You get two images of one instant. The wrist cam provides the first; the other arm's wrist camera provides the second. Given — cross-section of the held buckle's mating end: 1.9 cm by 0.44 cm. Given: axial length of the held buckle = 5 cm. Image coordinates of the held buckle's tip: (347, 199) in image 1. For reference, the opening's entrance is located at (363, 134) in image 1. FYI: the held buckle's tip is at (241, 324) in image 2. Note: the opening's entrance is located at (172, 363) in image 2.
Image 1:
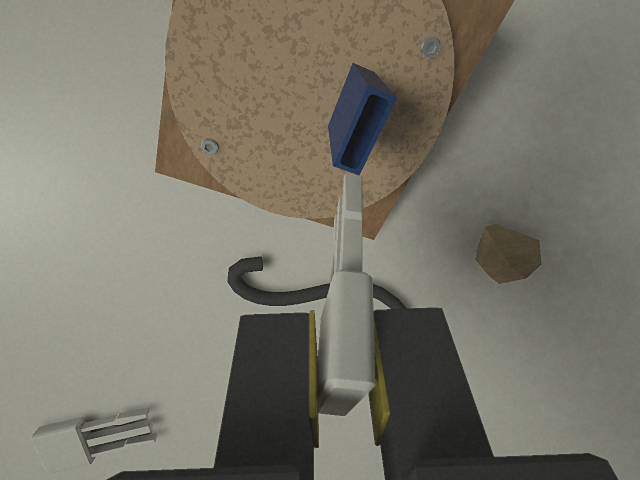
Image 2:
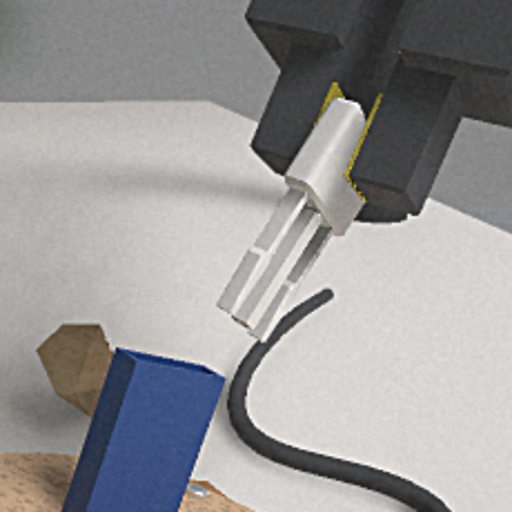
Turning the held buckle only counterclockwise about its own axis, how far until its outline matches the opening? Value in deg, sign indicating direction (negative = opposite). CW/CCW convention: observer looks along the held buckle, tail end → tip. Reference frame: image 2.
-14
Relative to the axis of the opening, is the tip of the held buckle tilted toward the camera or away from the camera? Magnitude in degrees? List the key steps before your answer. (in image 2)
If it were straight, the held buckle would be seen about 84° from end-on
It's seen about 96° from end-on
Its tail end leans 96 - 84 = 12° away from the camera, so its tip points toward the camera
Final answer: 12° toward
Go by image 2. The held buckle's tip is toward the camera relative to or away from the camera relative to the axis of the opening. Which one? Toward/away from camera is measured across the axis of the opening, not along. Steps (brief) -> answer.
Image 2: tip at (241, 324), opening at (172, 363)
Image 1: tip at (347, 199), opening at (363, 134)
Let g be the gap along the axis, d the offset away from image 2's camera, and s the offset to the right in image 2
s ≈ 10.7 mm
In image 2 it looks 12.7 mm out along the axis: 0.98 g + 0.18 d - 0.01 s = 12.7
In image 1 it looks 13.7 mm out along the axis: 0.34 g + 0.94 d + 0.08 s = 13.7
Solving: g = 11.3 mm, d = 9.6 mm
Final answer: away
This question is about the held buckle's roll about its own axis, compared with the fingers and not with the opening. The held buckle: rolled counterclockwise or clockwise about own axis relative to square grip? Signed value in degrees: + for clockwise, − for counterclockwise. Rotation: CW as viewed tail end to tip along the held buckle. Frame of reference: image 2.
8
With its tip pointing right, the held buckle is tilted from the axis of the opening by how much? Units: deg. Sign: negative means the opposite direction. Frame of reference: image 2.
-13
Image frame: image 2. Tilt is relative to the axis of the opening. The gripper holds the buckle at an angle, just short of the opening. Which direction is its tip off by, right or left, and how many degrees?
Left, 13 degrees
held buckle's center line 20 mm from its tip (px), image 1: (345, 261)
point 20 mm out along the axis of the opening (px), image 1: (374, 163)
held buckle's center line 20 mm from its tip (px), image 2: (290, 245)
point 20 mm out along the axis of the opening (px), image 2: (205, 269)
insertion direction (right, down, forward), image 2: [-0.33, 0.93, 0.17]
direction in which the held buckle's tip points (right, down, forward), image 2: [-0.53, 0.85, -0.04]
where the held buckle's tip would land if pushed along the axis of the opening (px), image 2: (223, 372)
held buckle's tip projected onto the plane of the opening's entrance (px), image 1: (344, 180)
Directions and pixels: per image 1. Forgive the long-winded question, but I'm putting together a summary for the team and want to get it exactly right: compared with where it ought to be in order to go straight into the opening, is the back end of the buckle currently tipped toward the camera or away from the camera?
Away
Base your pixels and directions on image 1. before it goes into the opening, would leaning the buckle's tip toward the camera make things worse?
yes
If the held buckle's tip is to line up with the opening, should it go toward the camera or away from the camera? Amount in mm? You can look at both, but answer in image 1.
11.7 mm toward
